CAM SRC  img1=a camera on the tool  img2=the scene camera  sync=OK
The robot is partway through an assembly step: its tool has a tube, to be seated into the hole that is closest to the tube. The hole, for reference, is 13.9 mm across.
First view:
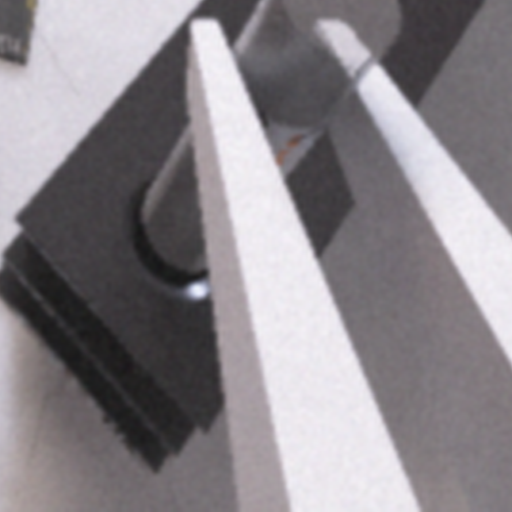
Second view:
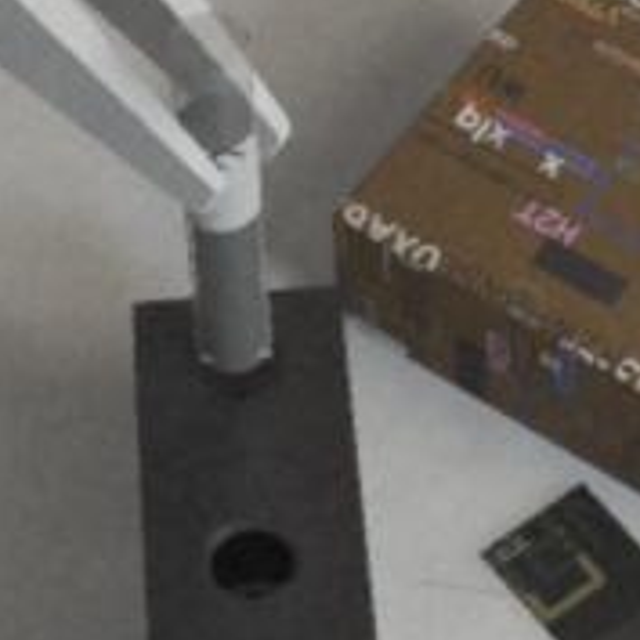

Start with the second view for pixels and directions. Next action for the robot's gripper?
It's lined up and straight, so guide it straight in.
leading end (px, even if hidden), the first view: (183, 224)
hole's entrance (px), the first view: (175, 235)
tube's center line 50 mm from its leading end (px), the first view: (271, 96)
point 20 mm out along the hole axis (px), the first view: (205, 192)
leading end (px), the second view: (234, 346)
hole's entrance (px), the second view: (236, 365)
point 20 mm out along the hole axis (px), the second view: (230, 292)
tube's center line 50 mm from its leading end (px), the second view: (217, 153)
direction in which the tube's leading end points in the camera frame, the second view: [-0.01, 0.71, 0.71]
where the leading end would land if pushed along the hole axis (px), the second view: (236, 365)
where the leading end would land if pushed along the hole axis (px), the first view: (175, 235)
